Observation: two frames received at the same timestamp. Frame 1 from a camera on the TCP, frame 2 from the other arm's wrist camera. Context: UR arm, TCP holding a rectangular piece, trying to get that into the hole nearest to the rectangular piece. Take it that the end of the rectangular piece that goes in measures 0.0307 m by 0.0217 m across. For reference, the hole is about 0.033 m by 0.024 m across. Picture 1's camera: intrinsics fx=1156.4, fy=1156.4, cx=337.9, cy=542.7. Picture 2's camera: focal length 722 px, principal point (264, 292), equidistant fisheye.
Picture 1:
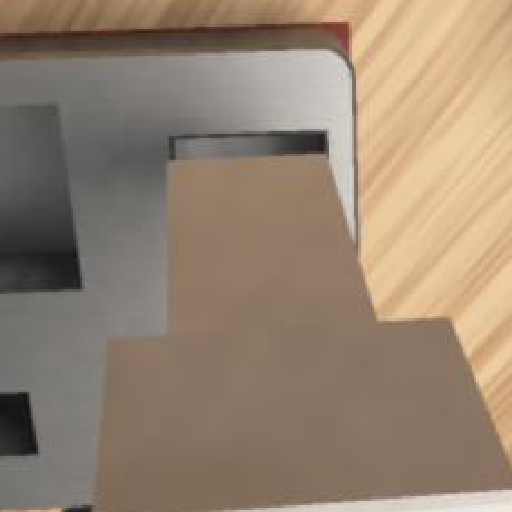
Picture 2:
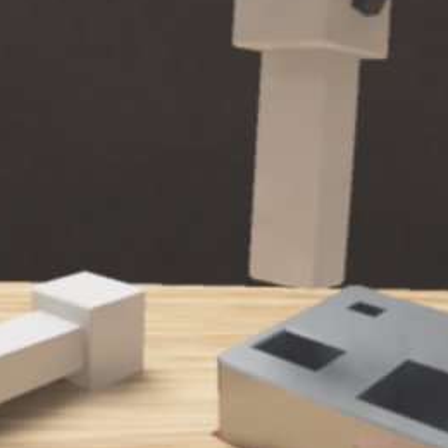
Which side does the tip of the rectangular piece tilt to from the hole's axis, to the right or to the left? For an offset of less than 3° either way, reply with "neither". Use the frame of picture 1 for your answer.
Left

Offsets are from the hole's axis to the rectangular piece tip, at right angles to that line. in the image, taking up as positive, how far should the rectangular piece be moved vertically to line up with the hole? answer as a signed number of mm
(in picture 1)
-4 mm

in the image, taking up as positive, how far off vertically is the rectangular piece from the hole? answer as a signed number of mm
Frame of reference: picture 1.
+4 mm

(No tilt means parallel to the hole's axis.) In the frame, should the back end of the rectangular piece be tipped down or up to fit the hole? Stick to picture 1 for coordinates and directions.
up

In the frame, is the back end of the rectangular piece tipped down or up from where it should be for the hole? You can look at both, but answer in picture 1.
down
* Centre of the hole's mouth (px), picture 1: (252, 193)
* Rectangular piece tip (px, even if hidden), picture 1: (250, 209)
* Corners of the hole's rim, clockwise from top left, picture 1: (173, 140), (324, 134), (327, 243), (183, 249)
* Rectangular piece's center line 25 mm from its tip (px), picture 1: (257, 262)
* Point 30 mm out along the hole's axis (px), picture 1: (249, 225)
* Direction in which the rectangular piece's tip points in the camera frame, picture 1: [-0.11, -0.61, 0.78]
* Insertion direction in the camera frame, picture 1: [-0.05, -0.48, 0.87]
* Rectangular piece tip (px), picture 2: (296, 281)
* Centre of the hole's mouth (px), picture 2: (299, 348)
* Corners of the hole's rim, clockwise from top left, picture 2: (251, 346), (286, 328), (348, 349), (315, 370)
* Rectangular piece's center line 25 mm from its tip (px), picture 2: (300, 219)
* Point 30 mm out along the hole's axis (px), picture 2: (301, 281)
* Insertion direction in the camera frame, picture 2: [-0.01, 0.93, 0.38]
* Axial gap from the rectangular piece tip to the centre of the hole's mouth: 31 mm
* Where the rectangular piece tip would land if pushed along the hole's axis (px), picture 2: (294, 350)
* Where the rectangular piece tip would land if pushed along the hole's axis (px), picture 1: (252, 176)
